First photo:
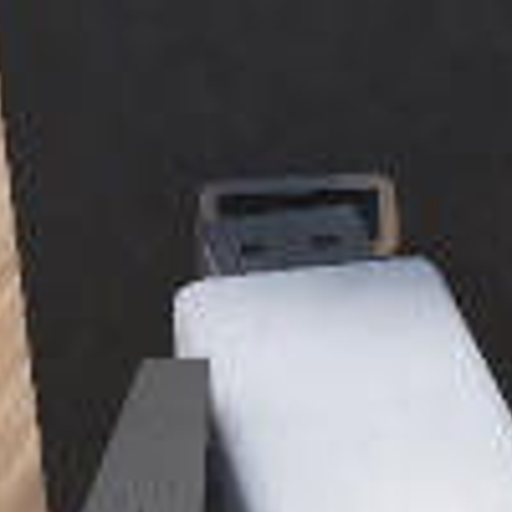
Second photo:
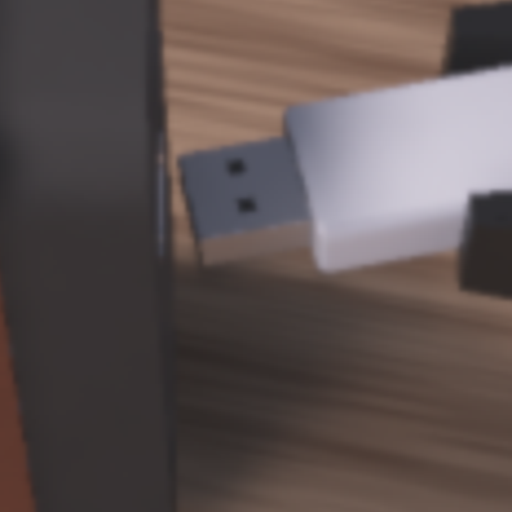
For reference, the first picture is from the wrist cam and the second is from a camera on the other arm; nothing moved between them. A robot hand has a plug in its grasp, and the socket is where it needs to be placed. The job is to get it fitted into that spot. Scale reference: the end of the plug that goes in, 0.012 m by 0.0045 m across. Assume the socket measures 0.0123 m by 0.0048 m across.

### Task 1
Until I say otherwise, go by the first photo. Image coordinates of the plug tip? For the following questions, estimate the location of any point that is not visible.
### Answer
(275, 238)
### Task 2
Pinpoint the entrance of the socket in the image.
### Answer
(298, 219)
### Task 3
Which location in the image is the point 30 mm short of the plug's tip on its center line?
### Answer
(359, 440)
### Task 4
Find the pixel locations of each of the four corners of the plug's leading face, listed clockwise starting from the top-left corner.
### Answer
(194, 219), (354, 202), (355, 256), (197, 274)
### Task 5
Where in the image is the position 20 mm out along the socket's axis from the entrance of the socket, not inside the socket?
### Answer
(298, 352)
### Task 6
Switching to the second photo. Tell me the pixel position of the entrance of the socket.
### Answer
(160, 197)
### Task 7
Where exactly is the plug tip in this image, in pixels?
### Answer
(188, 209)
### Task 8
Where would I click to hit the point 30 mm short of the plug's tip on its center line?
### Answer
(468, 159)
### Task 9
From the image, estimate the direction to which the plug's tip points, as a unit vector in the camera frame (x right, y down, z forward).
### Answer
[-0.98, 0.18, -0.13]
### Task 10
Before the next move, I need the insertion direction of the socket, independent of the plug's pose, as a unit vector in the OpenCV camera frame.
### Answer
[-1.00, 0.02, -0.02]
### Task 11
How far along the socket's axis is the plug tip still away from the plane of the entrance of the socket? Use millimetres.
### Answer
2.8 mm
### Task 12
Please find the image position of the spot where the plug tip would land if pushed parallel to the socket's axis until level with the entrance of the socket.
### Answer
(160, 210)
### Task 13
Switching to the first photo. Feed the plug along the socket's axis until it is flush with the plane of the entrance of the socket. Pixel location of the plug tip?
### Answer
(276, 220)
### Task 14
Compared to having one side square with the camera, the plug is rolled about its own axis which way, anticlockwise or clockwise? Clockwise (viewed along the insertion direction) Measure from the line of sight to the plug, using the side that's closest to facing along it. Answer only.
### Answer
clockwise
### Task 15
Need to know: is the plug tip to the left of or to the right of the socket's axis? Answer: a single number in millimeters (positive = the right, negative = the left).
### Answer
-1.7
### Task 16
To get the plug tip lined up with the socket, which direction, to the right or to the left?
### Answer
right
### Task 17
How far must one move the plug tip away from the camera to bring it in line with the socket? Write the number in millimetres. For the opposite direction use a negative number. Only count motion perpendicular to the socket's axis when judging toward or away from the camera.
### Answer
-0.1
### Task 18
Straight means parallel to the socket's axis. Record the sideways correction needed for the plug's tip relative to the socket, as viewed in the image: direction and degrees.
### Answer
Right, 11°
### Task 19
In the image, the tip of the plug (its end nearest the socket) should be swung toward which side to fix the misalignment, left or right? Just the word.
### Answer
right
